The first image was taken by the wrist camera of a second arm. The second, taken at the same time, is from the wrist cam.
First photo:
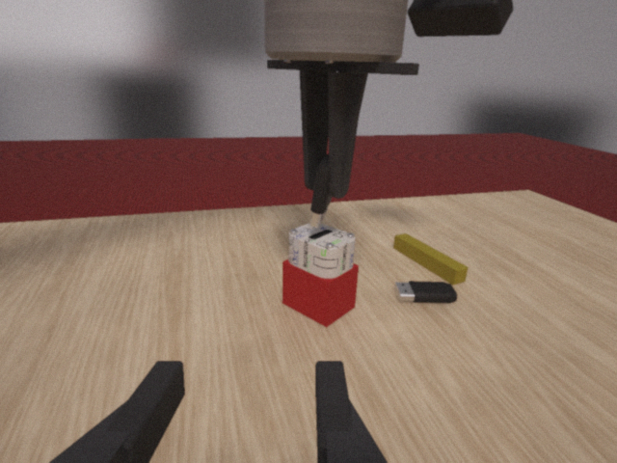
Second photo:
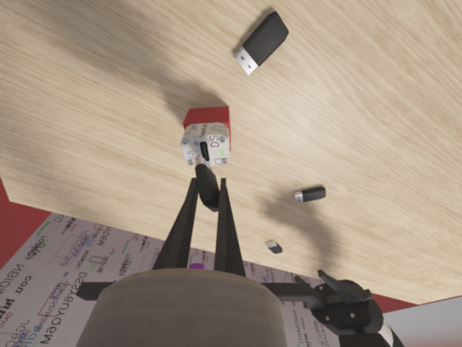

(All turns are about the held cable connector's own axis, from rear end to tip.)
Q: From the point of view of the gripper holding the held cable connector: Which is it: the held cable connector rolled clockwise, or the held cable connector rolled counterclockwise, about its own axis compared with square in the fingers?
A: Counterclockwise
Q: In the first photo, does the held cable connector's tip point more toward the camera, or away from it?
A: Away
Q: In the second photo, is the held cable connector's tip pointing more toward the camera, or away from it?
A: Away
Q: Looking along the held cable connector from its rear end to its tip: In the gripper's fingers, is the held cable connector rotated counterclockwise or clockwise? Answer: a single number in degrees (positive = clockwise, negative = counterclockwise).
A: -26
